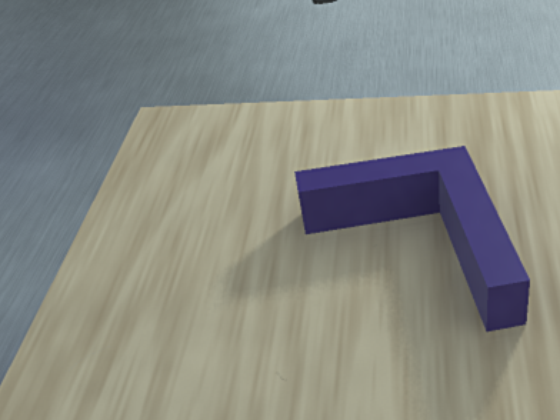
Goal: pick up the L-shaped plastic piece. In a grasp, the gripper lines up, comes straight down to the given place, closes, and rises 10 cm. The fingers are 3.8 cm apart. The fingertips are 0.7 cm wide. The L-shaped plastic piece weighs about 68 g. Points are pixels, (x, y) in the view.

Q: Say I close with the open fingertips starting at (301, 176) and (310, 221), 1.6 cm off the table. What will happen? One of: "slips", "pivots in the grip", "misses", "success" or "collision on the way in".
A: success
